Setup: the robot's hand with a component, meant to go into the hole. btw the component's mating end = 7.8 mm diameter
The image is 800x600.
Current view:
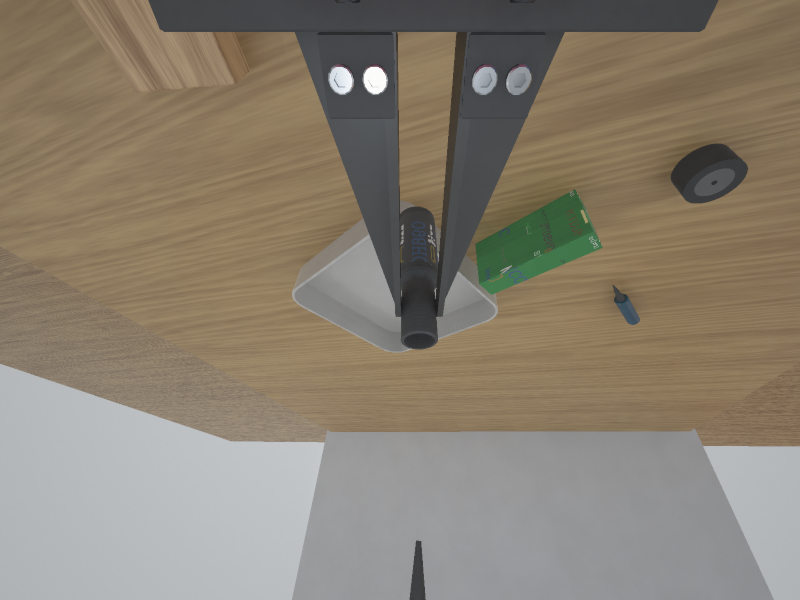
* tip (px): (418, 540)
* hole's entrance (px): (419, 341)
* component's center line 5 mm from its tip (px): (418, 563)
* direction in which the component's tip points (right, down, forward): [0.04, -0.82, 0.57]

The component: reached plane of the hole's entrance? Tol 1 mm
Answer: no
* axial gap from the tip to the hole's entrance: 66.7 mm
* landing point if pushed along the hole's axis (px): (414, 341)
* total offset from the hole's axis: 2.0 mm
